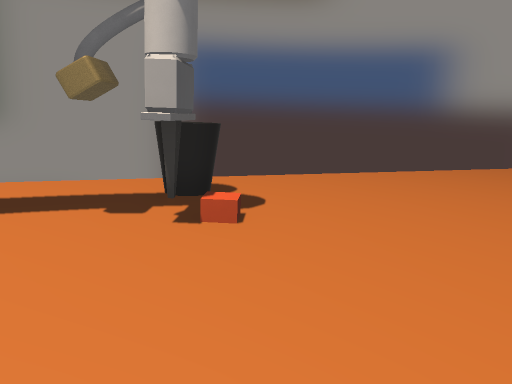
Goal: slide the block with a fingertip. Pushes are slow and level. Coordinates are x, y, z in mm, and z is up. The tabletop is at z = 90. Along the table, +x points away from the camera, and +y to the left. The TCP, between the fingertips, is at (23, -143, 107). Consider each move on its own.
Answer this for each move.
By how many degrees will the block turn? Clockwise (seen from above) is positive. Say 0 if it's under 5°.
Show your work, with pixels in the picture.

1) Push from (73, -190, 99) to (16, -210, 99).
Center of mass: (221, 206)
Path: (227, 197) to (244, 210)
Looking along the push, its line passes 18 mm left of the center of mass.
Pushing on the left turns it clockwise.
Answer: 47

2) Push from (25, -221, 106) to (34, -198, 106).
Center of mass: (221, 206)
Path: (256, 201) to (232, 198)
Looking along the push, its line passes 16 mm right of the center of mass.
Pushing on the right turns it counterclockwise.
Answer: -21

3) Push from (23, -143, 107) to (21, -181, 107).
Center of mass: (221, 206)
Path: (171, 197) to (213, 199)
The line of the push goes through the center of mass.
That leaves almost no lever to turn it.
Answer: 0

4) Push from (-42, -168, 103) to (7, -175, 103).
Center of mass: (221, 206)
Path: (187, 219) to (204, 206)
Looking along the push, its line passes 12 mm left of the center of mass.
Pushing on the left turns it clockwise.
Answer: 9

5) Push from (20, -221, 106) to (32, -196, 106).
Center of mass: (221, 206)
Path: (256, 202) to (230, 198)
Looking along the push, its line passes 13 mm right of the center of mass.
Pushing on the right turns it counterclockwise.
Answer: -24
